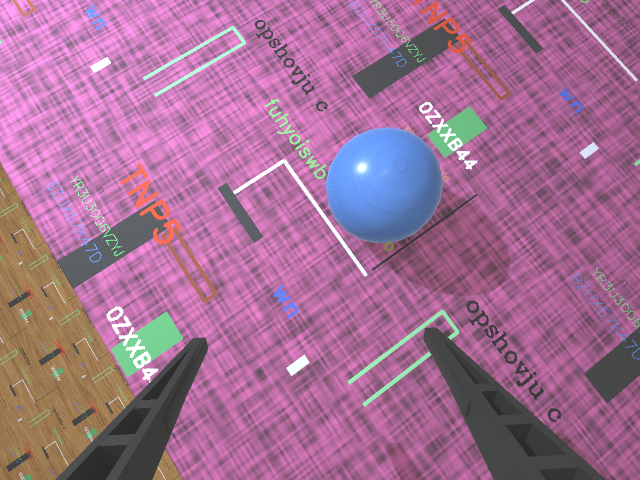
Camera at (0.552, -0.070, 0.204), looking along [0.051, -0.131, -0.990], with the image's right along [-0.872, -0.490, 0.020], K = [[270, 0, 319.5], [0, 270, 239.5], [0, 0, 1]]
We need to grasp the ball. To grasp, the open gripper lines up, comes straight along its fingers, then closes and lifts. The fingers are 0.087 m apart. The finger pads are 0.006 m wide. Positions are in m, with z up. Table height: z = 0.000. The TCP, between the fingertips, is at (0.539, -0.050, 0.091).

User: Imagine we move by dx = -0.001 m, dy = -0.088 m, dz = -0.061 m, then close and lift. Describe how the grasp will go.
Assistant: It's held firmly, and lifts cleanly.
